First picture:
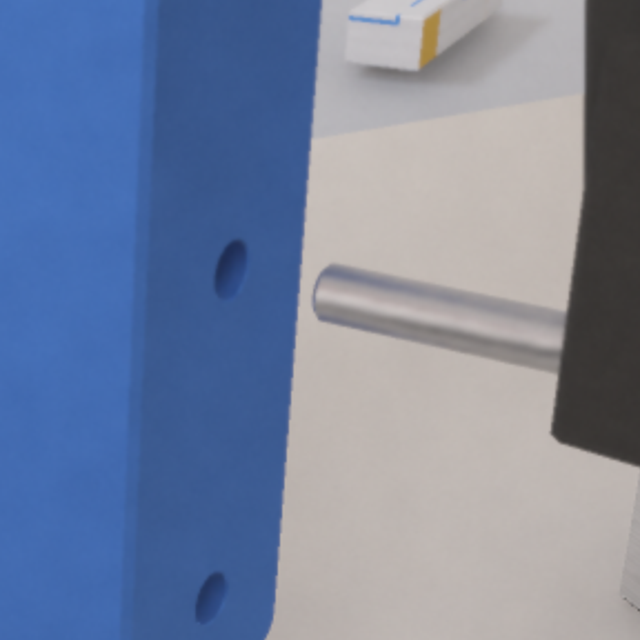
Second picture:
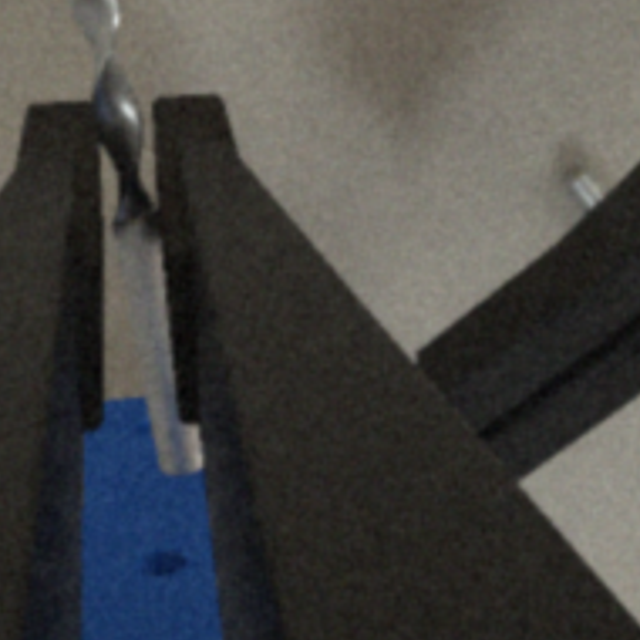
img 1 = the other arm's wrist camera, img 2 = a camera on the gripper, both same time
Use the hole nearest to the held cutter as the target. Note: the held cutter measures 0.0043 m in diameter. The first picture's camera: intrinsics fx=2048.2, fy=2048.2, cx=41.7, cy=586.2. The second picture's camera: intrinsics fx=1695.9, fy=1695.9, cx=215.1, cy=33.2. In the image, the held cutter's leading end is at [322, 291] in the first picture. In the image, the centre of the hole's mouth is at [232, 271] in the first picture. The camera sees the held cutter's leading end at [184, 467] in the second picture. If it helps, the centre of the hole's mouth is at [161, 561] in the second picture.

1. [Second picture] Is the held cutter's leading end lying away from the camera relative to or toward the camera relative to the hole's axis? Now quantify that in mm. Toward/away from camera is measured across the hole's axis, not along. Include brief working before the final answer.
The second picture: leading end at [184, 467], hole at [161, 561]
The first picture: leading end at [322, 291], hole at [232, 271]
Let g be the gap along the axis, d the offset away from the second picture's camera, and s the offset to the right in the second picture
s ≈ 2.8 mm
In the second picture it looks 7.7 mm out along the axis: 0.88 g + 0.48 d = 7.7
In the first picture it looks -0.2 mm across the axis (down is positive): 0.92 d + 0.39 s = -0.2
Solving: g = 9.5 mm, d = -1.4 mm
Answer: Toward, 1.4 mm
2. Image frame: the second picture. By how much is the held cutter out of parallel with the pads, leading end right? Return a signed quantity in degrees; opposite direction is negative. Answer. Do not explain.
8
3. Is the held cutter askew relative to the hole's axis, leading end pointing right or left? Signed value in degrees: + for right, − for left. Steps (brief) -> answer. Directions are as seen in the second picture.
Leading end at [184, 467]
30 mm back along its center line: [121, 143]
If it were straight, that would be at [154, 138]
The difference has a component of 32.9 px left
At about 11.87 px/mm, that's 32.9 / 11.87 = 2.8 mm
Its back end leans asin(2.8 / 30) = 5° that way, so its leading end points right
Answer: 5
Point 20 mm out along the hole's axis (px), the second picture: [141, 353]
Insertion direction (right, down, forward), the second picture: [0.08, 0.98, 0.20]
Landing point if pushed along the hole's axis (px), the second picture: [194, 566]
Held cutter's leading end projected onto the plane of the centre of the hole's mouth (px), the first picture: [212, 262]
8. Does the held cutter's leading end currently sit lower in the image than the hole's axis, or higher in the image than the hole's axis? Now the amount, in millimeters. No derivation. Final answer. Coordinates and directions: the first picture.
Higher, 0.2 mm
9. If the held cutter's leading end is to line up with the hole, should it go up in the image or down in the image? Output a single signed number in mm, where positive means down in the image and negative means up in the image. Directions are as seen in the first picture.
0.2
